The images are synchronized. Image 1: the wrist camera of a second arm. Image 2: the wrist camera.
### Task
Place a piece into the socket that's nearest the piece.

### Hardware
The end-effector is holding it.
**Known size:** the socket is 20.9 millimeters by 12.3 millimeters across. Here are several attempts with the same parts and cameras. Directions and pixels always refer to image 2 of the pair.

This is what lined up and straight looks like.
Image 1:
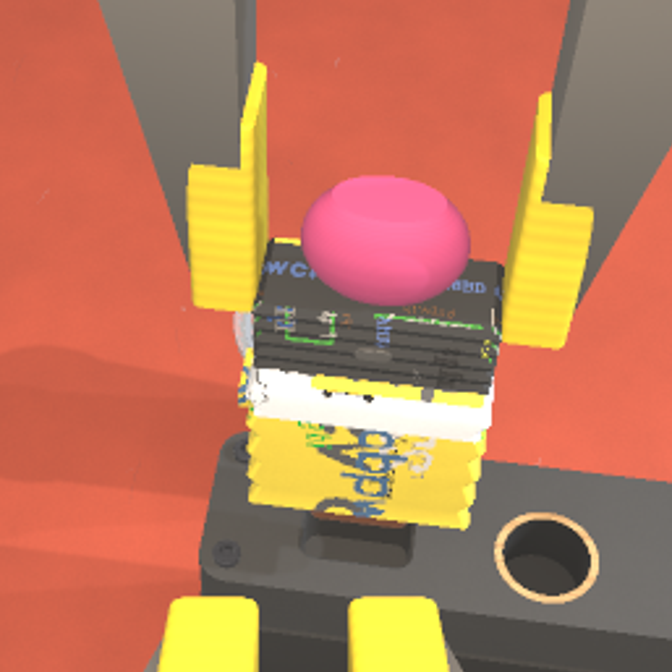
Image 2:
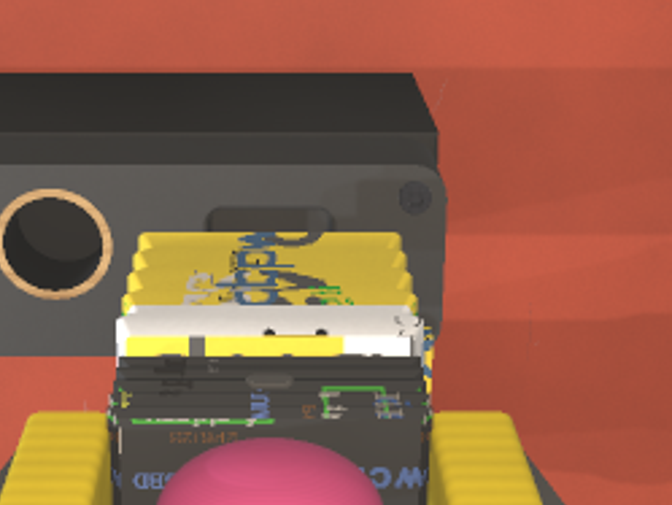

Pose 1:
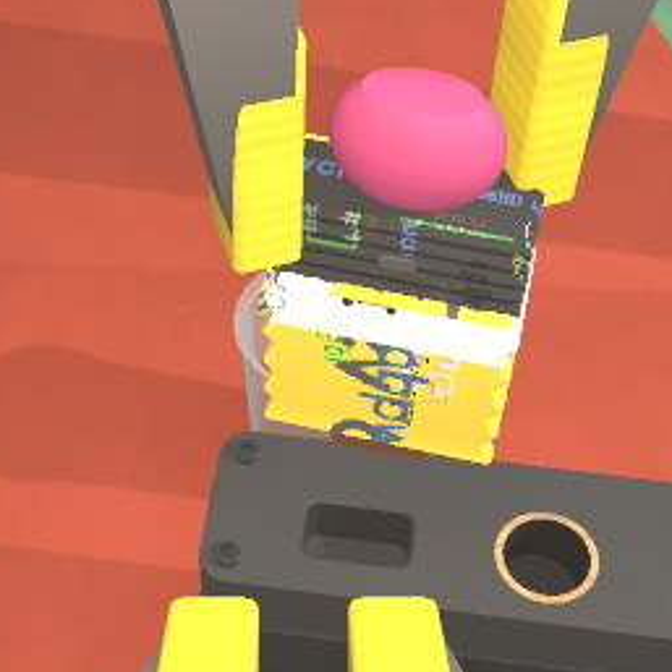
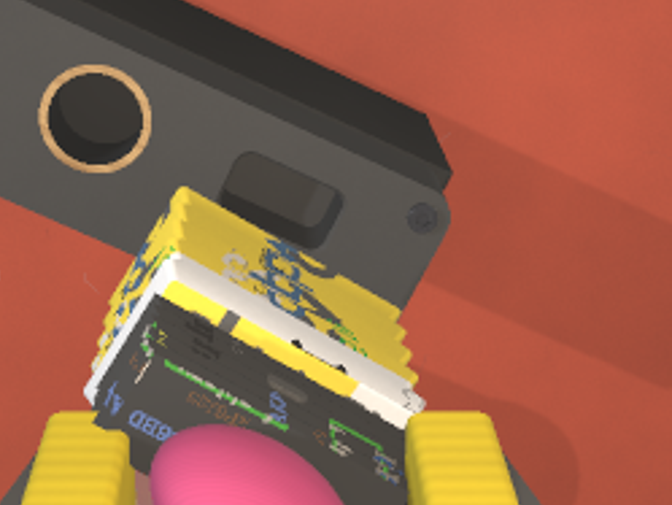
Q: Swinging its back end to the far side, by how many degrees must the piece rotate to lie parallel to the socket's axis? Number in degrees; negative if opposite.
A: 0.9
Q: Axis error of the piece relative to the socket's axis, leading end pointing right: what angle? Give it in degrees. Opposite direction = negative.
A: -0.3
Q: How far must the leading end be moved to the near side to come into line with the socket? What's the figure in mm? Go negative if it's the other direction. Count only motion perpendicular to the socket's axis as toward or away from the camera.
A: 2.9
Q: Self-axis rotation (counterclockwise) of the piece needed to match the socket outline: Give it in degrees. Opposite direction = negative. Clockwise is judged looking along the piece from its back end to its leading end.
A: 5.8
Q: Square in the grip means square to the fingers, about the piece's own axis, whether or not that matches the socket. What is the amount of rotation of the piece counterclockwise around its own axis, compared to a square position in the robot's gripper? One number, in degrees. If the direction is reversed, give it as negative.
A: -31.3
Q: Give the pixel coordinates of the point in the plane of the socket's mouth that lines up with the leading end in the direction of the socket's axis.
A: (256, 218)

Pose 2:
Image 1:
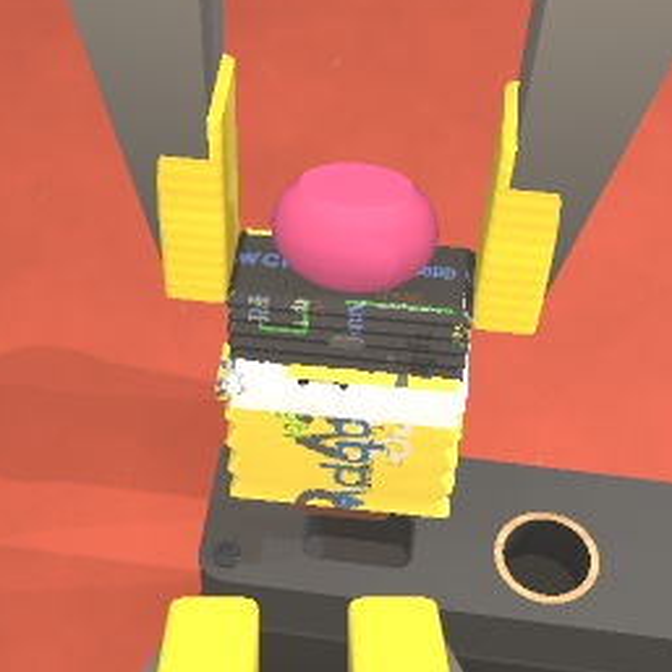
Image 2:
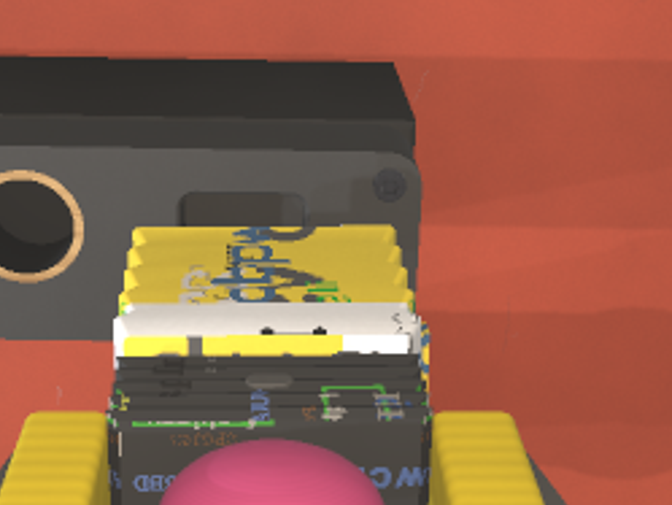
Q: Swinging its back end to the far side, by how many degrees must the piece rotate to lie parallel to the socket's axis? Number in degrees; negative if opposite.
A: -1.1
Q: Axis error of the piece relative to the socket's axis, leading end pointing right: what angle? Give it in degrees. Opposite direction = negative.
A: -1.1
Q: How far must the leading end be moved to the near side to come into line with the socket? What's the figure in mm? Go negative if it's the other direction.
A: 1.3
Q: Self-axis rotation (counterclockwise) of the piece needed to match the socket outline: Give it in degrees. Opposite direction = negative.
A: -1.0
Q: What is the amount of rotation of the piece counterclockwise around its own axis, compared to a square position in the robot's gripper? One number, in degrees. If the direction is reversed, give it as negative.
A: 0.0
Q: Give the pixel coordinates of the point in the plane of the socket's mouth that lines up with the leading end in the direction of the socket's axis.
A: (263, 238)

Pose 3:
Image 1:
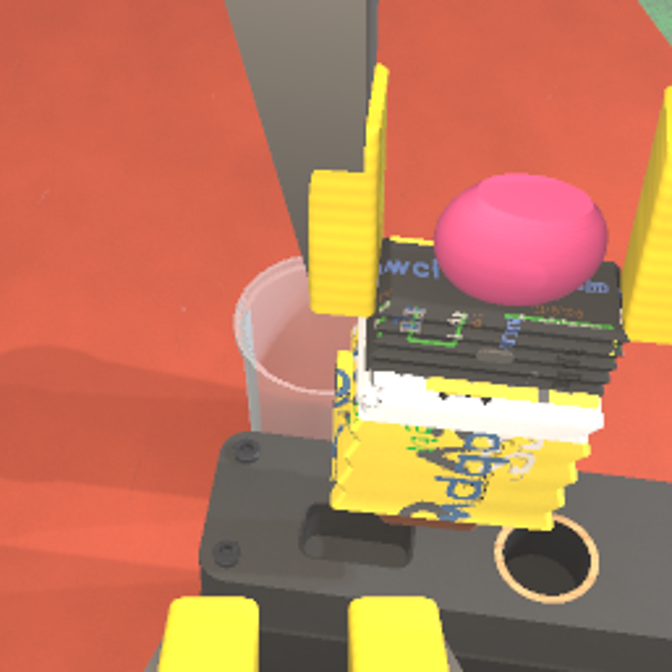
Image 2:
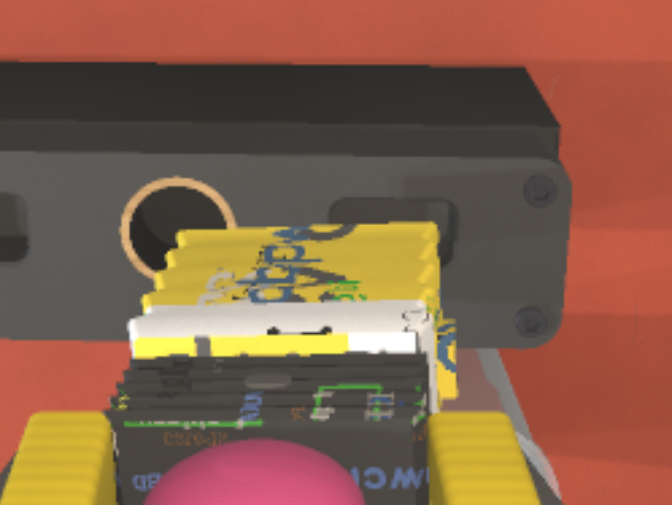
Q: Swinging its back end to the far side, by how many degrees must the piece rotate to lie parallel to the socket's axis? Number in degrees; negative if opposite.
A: -0.8
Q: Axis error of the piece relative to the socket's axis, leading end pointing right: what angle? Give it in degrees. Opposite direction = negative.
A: 5.6
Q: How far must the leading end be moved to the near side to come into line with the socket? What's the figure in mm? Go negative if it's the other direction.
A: -1.9
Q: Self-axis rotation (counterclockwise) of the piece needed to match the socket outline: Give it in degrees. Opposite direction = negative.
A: -5.1
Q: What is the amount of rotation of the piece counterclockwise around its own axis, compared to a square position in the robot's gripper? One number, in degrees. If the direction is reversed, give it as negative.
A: 5.2
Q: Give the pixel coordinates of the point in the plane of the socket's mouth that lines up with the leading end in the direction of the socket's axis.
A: (320, 229)

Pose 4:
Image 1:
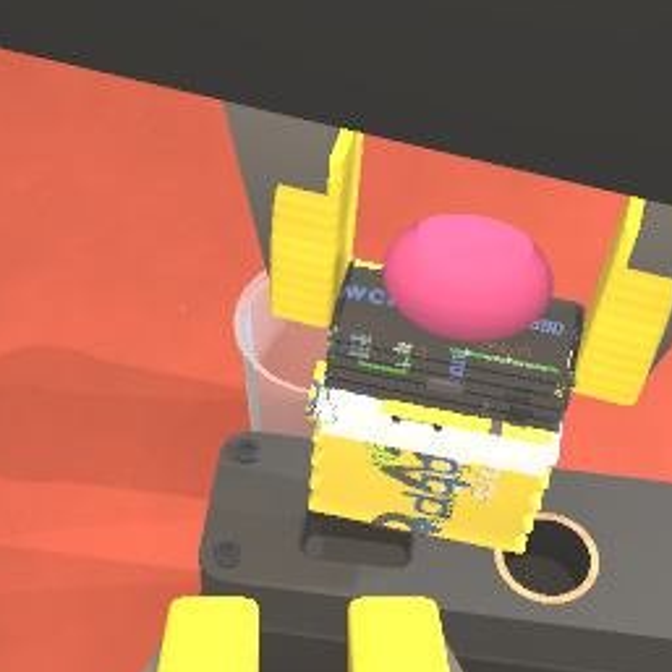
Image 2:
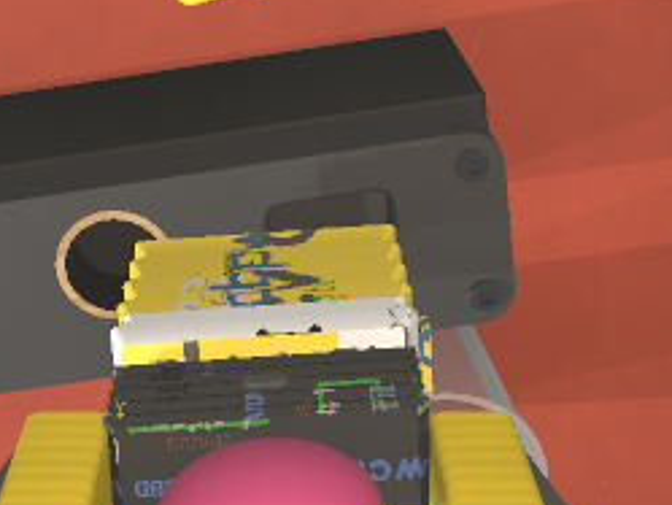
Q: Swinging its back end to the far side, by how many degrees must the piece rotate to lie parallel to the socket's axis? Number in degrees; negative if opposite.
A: 3.1
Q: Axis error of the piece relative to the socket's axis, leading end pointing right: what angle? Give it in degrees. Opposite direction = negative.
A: 1.3
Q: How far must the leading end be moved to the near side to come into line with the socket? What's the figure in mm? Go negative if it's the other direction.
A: 1.0
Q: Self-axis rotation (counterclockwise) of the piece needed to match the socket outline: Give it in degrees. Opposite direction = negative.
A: 4.4
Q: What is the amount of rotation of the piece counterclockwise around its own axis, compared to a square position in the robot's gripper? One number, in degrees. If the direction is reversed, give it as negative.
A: 4.2
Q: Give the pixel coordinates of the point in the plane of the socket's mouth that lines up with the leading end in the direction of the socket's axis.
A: (268, 246)

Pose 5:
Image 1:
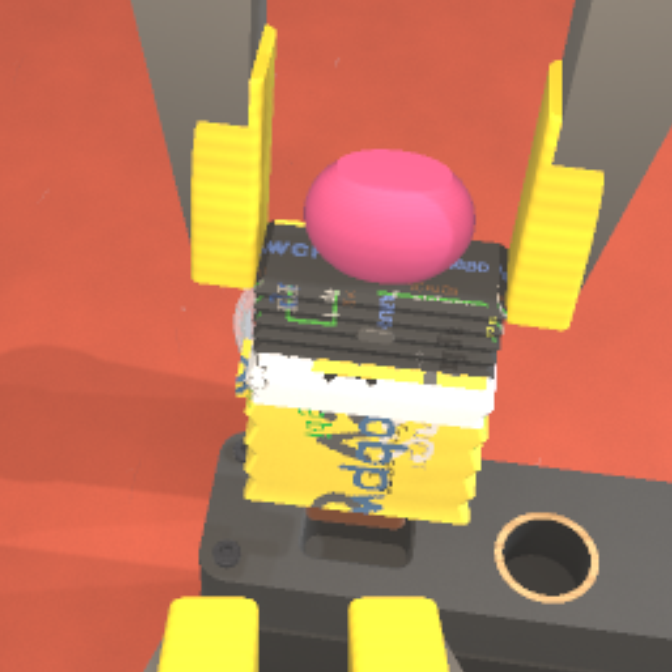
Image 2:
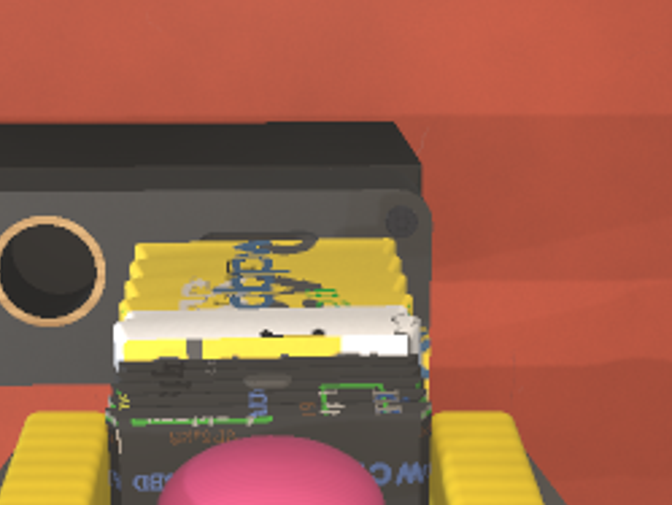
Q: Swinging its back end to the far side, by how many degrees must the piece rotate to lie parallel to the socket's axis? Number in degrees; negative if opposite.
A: -3.5
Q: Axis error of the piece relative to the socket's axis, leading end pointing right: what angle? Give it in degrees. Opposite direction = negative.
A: 0.8
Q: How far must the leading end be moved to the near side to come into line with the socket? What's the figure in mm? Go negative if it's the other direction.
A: -2.7
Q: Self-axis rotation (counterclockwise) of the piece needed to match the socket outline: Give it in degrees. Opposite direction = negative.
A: -1.0
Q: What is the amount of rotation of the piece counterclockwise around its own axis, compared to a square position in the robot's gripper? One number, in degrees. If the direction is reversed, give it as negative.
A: 1.0
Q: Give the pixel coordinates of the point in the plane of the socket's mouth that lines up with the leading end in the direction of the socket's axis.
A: (263, 254)
